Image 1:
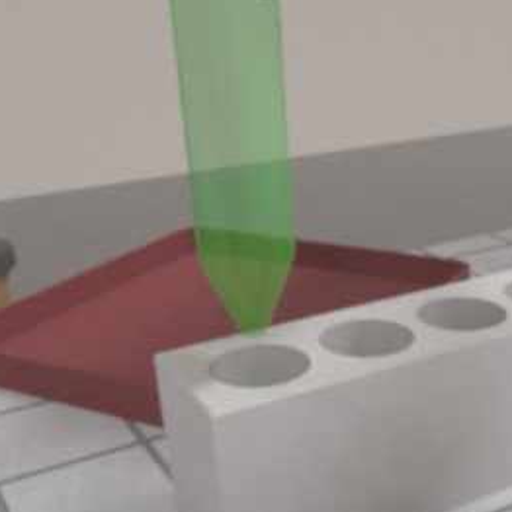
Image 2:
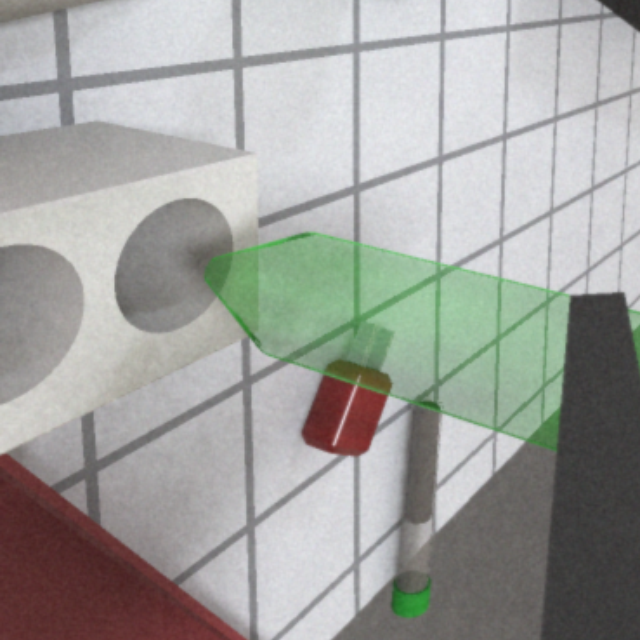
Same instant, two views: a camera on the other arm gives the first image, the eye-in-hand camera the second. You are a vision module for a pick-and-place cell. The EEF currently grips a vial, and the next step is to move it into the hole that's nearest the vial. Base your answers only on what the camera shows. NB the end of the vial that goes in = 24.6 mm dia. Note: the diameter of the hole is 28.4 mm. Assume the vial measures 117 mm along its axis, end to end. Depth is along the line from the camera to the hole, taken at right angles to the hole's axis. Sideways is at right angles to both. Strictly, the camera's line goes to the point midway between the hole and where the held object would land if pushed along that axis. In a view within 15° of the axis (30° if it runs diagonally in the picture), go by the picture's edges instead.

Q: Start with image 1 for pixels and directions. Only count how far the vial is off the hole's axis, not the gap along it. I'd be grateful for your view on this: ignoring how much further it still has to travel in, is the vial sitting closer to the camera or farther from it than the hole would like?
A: closer
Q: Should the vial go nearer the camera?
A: No
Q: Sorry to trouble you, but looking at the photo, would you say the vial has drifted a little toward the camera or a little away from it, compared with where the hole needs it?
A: toward
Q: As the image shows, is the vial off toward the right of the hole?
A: No
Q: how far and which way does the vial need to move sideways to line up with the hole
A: 0.9 mm right
